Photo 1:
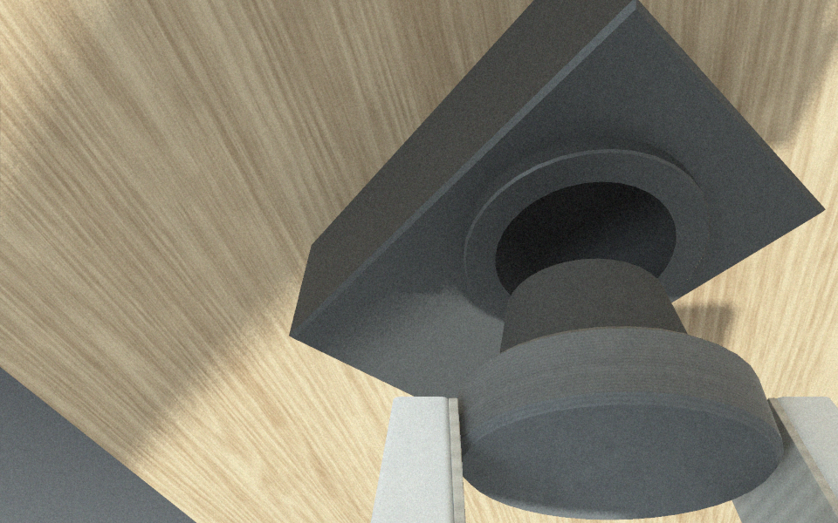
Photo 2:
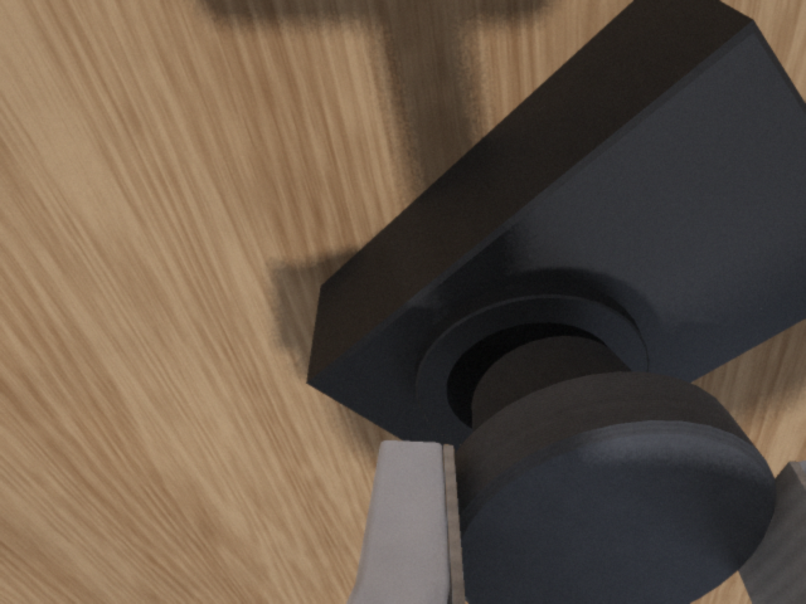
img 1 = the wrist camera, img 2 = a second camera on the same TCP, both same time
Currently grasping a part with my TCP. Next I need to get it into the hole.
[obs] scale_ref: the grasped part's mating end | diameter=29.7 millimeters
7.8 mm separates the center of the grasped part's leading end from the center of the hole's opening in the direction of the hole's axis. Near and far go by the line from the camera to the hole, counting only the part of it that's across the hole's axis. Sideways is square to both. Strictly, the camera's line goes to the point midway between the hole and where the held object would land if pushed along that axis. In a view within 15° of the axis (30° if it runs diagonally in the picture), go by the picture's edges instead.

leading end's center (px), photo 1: (584, 309)
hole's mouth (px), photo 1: (583, 255)
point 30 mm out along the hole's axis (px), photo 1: (631, 407)
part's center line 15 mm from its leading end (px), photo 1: (596, 390)
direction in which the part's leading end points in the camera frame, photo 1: [0.07, -0.75, 0.66]
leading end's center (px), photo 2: (549, 399)
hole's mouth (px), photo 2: (531, 386)
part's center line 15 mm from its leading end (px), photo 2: (580, 471)
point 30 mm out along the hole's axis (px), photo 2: (570, 545)
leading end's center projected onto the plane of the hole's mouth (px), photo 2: (540, 365)
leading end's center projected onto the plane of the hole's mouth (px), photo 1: (574, 277)

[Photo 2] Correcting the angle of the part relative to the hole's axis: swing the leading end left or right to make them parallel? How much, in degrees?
6 deg right

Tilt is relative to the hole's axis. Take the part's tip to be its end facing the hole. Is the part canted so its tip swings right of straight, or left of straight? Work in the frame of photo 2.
Left

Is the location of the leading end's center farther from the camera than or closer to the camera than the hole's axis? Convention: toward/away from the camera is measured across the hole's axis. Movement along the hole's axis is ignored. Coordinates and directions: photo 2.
closer

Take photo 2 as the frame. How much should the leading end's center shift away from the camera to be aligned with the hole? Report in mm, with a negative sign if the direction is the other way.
4.6

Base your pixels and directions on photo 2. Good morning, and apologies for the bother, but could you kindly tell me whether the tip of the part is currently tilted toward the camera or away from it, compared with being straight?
Away

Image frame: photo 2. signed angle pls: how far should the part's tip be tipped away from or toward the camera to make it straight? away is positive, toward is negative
-5°
